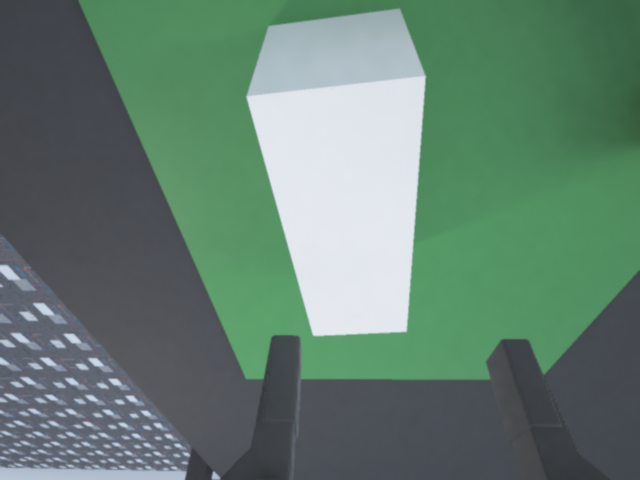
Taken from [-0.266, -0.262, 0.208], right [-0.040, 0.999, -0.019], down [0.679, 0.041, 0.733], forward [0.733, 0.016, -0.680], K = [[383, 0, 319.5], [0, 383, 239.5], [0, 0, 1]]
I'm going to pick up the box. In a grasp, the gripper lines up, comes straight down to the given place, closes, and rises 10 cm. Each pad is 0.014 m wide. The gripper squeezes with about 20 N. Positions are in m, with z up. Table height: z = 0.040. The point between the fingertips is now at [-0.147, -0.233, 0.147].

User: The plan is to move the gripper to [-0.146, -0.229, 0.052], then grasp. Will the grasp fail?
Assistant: Yes.

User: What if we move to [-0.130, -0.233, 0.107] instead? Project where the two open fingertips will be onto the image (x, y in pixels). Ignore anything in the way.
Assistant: [305, 283] and [451, 285]

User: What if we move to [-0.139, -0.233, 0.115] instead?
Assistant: [305, 285] and [462, 287]
